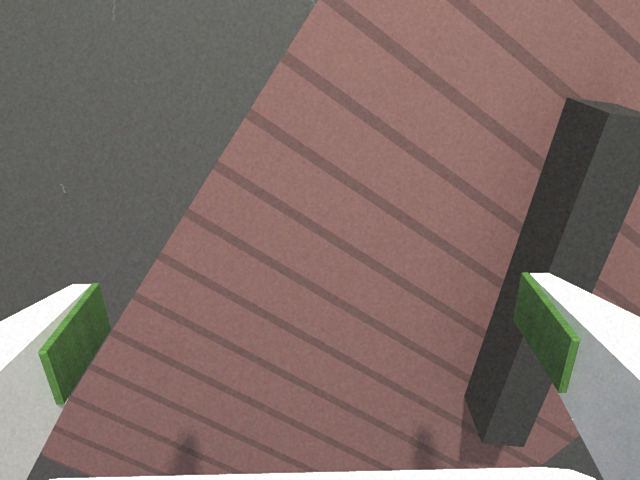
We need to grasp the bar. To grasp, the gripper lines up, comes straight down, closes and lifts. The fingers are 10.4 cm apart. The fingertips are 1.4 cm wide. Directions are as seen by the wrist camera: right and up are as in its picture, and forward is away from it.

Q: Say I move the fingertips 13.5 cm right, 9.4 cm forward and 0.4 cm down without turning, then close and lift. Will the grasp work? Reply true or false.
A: true

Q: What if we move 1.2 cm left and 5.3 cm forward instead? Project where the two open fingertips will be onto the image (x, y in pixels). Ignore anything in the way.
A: [136, 285] and [423, 278]

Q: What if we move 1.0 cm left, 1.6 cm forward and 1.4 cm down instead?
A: [95, 349] and [459, 340]

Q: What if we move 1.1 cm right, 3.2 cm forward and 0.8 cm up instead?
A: [185, 267] and [510, 259]
